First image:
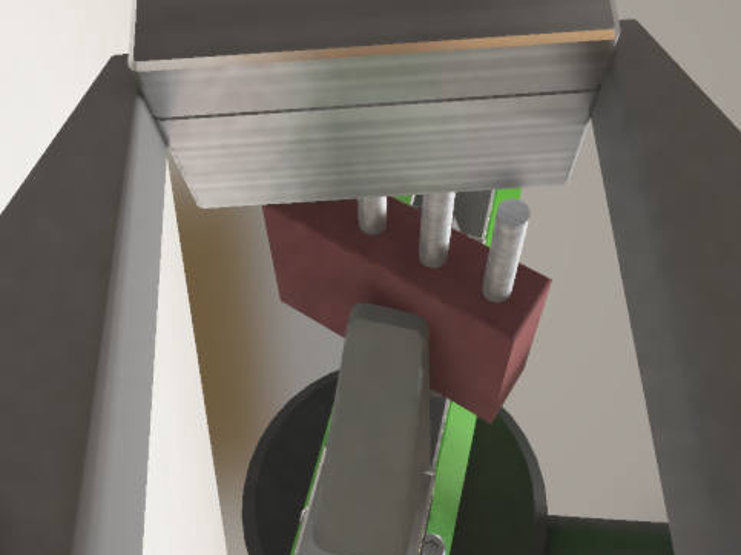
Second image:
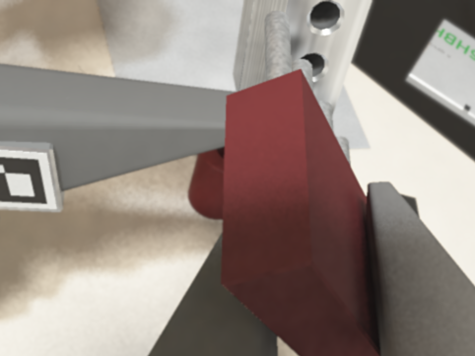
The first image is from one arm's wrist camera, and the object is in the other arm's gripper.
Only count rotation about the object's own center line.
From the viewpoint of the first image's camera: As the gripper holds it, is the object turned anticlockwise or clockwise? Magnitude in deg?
18.5° clockwise
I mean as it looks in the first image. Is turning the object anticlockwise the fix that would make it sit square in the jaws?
yes
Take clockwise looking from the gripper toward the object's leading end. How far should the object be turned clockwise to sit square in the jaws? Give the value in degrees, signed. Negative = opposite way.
18.5
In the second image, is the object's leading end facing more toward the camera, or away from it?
away
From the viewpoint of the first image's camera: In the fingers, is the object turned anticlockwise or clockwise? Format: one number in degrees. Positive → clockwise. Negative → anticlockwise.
18.5
